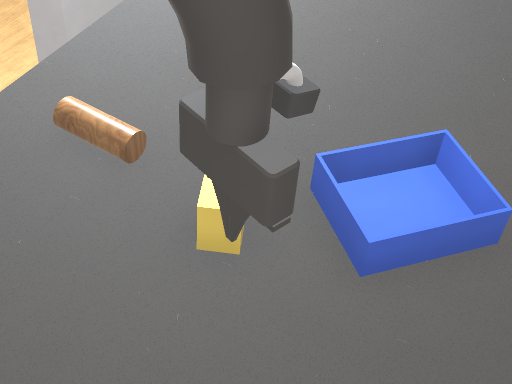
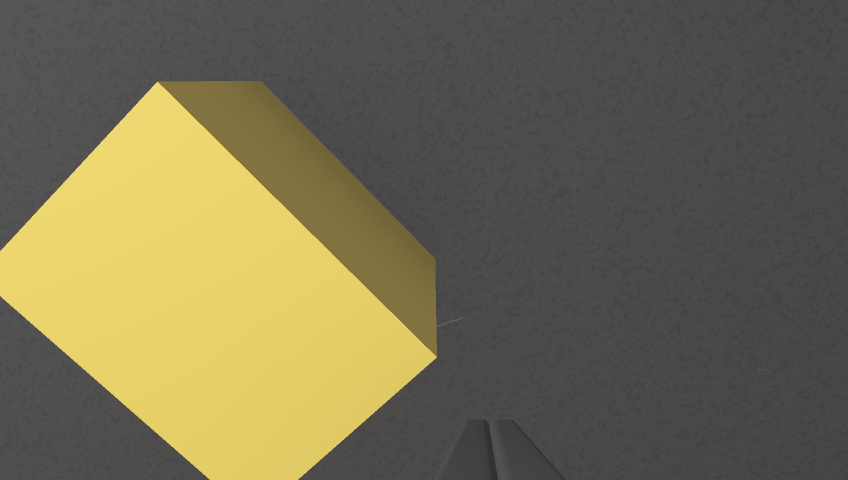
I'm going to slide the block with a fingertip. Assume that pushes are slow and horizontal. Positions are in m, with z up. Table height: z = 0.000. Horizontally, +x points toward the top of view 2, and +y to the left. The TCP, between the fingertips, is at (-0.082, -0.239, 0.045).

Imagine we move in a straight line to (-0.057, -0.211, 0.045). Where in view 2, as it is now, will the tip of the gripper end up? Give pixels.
(328, 302)

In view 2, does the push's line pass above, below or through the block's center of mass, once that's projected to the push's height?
Above it

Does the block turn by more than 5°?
Yes.

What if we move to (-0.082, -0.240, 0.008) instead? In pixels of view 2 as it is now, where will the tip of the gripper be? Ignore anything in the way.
(483, 350)

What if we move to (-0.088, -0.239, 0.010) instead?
(475, 379)

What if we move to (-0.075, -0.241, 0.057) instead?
(509, 430)

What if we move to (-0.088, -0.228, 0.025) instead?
(430, 410)
